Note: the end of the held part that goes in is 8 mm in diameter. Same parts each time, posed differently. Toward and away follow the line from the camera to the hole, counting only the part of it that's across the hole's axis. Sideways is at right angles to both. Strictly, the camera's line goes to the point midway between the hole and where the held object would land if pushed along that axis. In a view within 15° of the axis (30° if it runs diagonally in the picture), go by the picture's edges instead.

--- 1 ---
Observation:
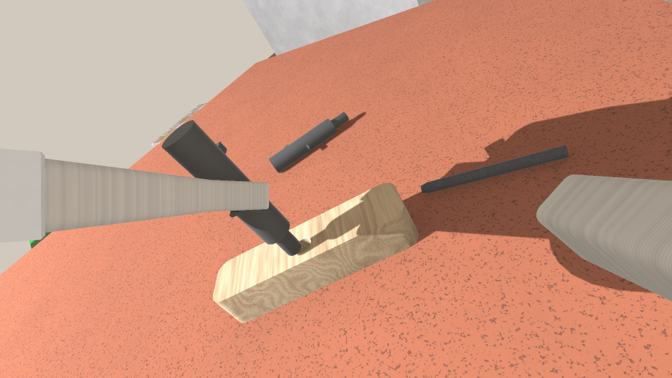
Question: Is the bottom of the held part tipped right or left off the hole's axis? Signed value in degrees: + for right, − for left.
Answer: +4
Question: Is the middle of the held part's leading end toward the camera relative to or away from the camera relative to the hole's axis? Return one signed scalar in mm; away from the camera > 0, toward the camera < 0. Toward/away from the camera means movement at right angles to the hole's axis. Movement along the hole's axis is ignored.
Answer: -1.6
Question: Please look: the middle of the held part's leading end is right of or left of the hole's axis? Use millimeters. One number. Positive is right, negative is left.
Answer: -4.0
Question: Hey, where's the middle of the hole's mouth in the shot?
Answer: (302, 244)

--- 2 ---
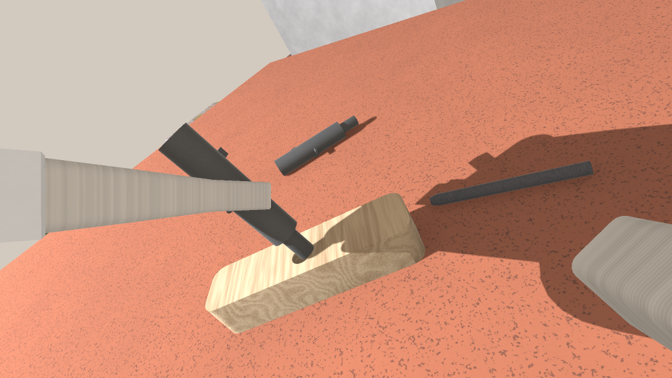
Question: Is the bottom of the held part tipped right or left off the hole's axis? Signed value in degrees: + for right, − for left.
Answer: +10
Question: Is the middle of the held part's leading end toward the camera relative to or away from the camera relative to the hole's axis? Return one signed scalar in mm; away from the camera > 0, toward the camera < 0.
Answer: -2.6
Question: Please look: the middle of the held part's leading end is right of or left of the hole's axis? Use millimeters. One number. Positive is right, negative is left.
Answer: +3.0
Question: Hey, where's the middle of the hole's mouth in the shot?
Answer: (301, 255)

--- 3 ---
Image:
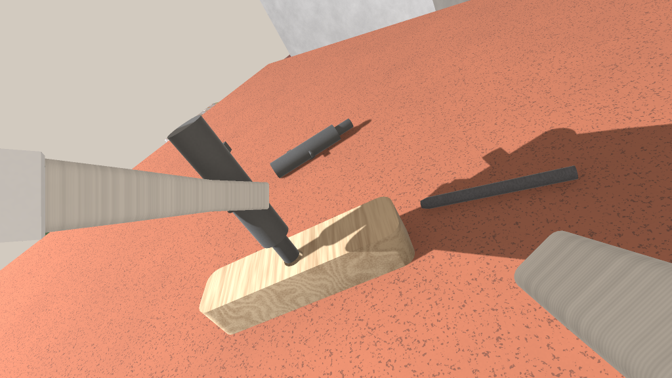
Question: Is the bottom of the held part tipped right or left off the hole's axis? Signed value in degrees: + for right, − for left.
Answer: 0
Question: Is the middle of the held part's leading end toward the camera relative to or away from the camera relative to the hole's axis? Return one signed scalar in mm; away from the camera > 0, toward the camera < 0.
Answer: -0.2
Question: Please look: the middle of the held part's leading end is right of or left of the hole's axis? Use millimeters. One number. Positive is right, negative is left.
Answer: -0.2
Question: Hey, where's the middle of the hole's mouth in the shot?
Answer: (293, 257)
